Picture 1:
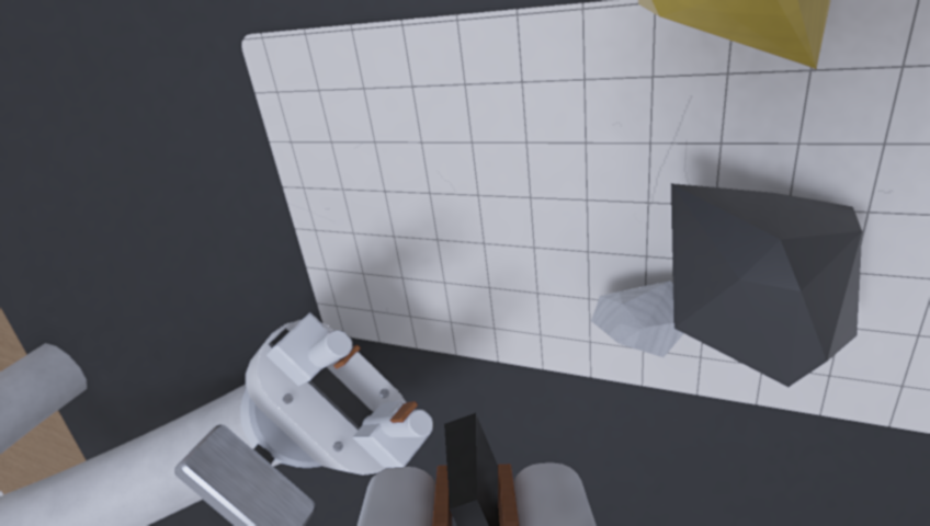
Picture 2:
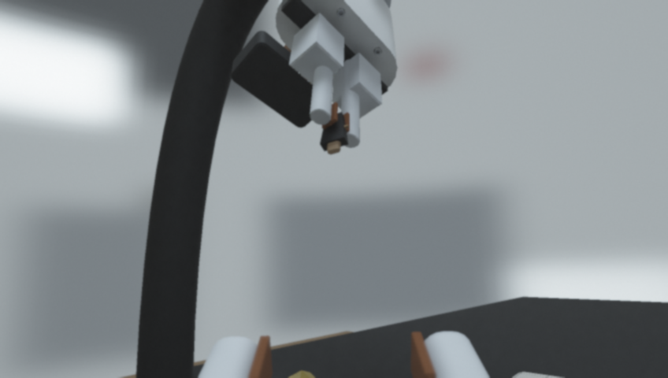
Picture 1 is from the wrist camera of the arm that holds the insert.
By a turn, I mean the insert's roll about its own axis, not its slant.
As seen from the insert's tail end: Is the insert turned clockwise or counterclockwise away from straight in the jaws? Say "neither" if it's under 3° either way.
Counterclockwise
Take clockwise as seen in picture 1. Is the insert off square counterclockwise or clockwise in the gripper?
Counterclockwise
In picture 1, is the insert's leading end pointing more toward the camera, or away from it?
Away
